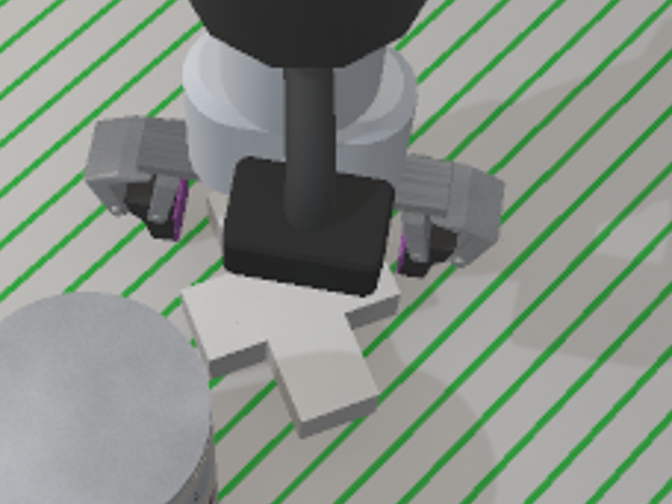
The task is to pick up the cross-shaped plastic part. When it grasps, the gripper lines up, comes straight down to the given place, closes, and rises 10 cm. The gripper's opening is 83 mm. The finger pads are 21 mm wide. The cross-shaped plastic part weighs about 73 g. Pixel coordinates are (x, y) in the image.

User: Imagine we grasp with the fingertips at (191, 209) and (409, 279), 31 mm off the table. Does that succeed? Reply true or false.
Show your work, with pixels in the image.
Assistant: Way in: clear.
Between the pads: nothing. They close 11 mm short of it.
Answer: false
